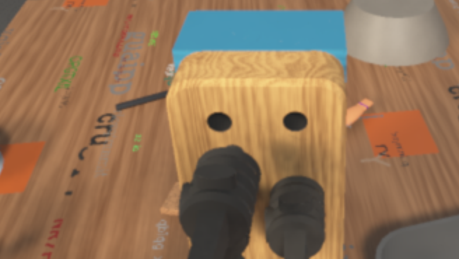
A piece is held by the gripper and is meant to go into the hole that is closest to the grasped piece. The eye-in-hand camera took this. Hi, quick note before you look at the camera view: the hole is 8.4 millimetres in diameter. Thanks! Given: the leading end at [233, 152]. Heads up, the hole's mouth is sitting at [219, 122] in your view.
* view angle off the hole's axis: 39 degrees
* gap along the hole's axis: 12.6 mm
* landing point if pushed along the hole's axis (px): [238, 128]

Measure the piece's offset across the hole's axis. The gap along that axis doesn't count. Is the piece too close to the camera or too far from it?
Too far

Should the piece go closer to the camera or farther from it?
Closer

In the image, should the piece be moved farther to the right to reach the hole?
No

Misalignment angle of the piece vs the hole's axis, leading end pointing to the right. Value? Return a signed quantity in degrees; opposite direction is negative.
3

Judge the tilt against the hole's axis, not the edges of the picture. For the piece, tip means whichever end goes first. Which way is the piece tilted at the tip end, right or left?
Right
